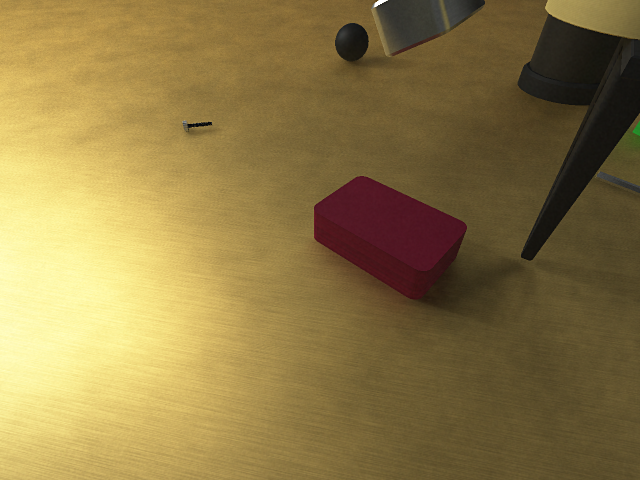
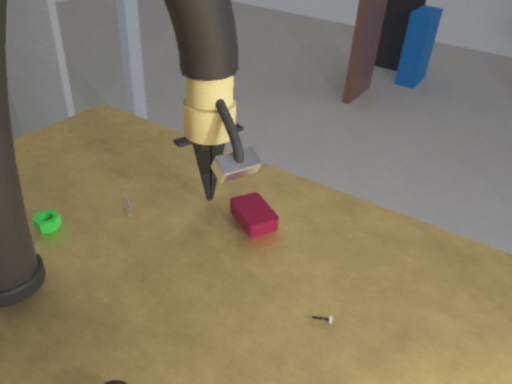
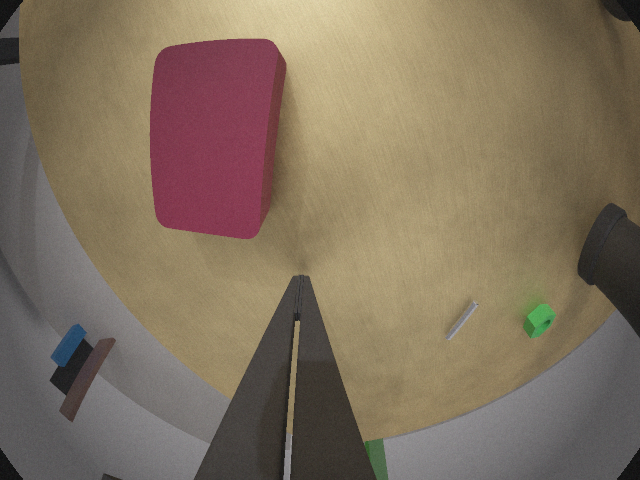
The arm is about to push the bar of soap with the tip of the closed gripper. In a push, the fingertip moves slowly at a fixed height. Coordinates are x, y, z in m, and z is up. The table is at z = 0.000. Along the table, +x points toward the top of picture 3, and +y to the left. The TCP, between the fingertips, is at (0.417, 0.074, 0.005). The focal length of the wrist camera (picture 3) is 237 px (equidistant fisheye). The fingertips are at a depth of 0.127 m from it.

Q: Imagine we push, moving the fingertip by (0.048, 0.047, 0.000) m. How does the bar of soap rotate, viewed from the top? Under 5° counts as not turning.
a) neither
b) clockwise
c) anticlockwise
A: b

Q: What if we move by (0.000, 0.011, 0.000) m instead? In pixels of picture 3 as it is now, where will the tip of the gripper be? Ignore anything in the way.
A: (281, 278)

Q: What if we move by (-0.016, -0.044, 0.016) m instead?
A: (382, 317)
